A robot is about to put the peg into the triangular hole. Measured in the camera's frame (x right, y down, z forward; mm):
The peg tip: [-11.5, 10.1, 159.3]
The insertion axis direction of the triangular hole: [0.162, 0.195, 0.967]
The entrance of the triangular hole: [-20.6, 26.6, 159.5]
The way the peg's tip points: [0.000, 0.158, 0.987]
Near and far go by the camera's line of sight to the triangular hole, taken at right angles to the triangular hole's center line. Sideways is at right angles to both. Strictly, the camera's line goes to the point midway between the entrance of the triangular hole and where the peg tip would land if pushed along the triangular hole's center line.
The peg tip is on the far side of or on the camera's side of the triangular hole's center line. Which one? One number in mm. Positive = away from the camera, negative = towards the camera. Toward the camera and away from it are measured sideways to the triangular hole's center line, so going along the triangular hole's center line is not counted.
-4.2
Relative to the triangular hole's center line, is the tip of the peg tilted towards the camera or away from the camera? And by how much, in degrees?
away, 10 degrees
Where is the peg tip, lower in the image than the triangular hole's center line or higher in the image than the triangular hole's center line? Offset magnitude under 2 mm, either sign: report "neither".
higher
